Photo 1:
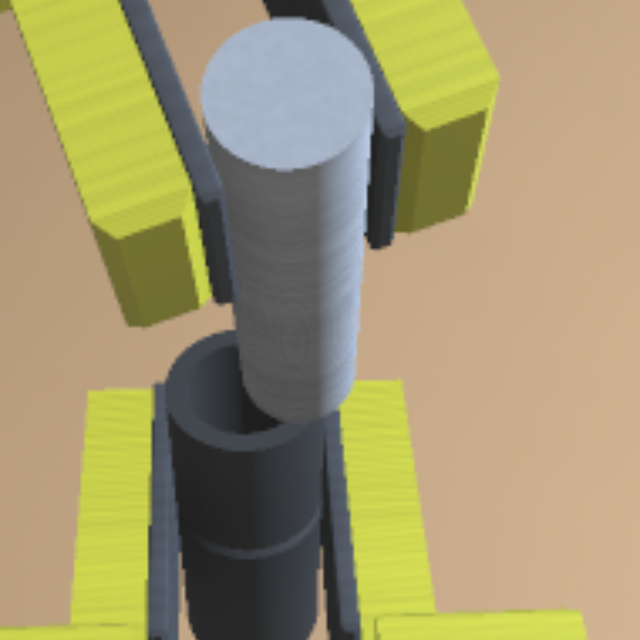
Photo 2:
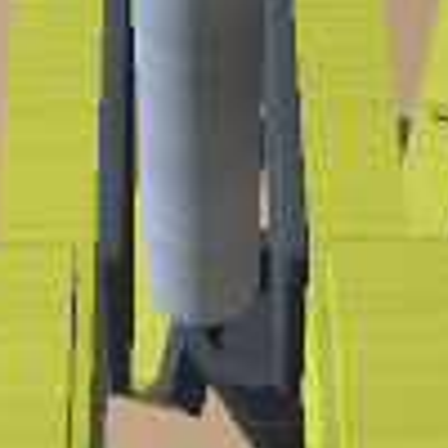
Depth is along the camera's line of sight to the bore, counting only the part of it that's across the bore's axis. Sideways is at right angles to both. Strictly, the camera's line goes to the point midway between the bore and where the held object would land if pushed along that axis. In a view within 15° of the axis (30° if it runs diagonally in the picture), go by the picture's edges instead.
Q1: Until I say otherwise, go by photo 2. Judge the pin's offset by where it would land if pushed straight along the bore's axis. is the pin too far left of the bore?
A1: yes

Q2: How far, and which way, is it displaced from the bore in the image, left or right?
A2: 3.2 mm left

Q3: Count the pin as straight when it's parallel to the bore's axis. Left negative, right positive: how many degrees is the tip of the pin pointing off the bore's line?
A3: -15°

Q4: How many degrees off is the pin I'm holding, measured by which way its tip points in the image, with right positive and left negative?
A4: -15°

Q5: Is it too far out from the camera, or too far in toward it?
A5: Too far out from the camera, 3.6 mm.

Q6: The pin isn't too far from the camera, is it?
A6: Yes, it is.

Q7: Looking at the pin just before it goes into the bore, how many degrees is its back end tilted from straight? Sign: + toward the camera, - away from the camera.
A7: -14°
